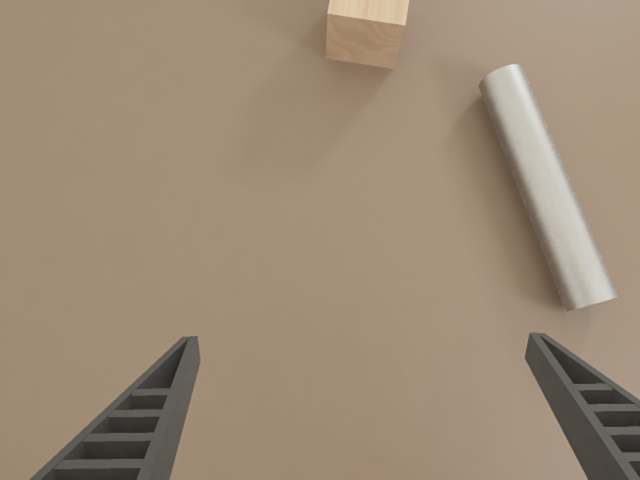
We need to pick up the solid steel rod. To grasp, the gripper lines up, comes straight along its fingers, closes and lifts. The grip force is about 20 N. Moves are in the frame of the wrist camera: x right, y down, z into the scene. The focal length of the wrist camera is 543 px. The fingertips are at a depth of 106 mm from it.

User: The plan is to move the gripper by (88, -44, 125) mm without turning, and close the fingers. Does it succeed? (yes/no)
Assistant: yes

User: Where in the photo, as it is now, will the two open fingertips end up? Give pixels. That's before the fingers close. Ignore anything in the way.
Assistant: (472, 186) and (622, 185)

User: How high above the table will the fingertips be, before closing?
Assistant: 13 mm
